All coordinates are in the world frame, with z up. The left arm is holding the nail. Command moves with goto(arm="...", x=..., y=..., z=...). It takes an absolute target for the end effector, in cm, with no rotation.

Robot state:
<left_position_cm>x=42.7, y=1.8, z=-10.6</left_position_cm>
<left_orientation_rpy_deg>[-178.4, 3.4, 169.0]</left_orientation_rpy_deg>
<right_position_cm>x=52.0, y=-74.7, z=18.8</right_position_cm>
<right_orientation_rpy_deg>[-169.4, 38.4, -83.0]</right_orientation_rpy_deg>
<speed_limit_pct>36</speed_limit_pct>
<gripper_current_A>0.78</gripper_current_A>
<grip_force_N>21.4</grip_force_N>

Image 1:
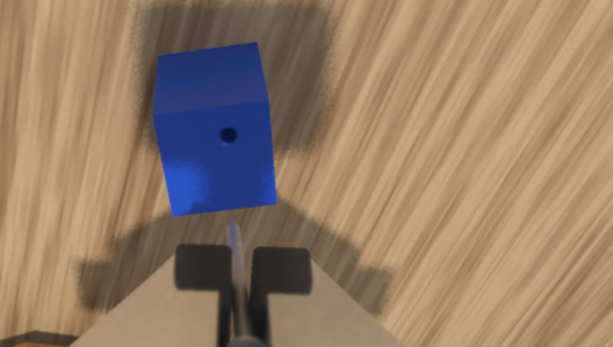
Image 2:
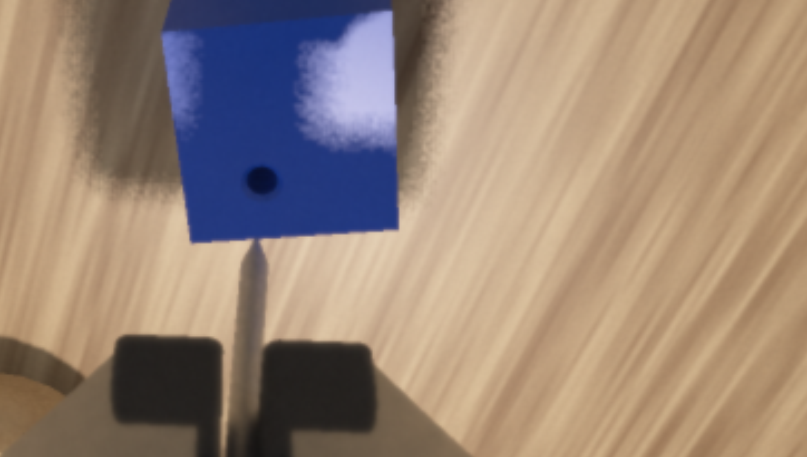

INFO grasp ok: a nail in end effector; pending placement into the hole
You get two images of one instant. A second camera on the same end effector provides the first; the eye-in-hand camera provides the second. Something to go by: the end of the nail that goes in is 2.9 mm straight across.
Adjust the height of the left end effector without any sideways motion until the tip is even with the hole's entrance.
goto(arm="left", x=42.7, y=1.8, z=-13.1)
